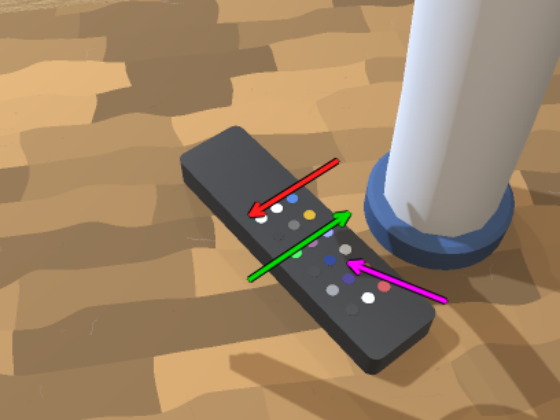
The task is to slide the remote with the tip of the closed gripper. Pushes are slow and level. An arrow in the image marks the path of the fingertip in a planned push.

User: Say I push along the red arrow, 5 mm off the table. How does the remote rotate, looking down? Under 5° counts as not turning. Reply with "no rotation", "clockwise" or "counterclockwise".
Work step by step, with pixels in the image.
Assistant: The push goes from (336, 161) to (251, 214).
In the image, it goes mostly left.
The center of mass is at (297, 239).
The push's line passes above the center of mass.
Pushing left, above the center of mass, turns it counterclockwise.
Answer: counterclockwise
